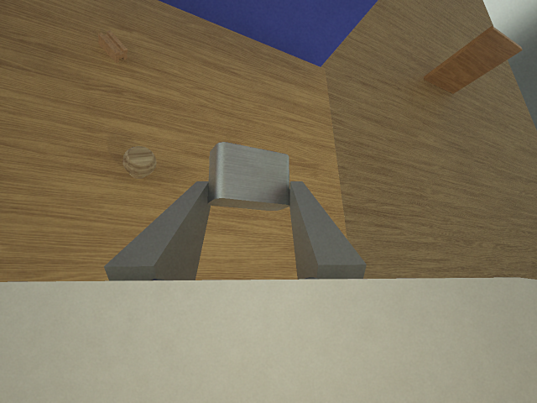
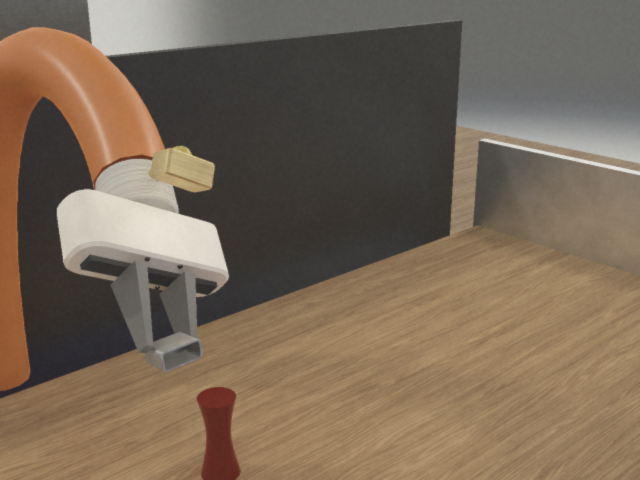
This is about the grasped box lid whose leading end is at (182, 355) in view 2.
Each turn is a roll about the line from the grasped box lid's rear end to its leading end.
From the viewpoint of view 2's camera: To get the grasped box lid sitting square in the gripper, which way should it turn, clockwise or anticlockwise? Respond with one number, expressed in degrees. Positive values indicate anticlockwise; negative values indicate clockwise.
-26

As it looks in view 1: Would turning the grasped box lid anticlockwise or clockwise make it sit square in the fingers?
anticlockwise

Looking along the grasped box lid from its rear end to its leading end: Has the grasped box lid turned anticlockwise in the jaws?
no
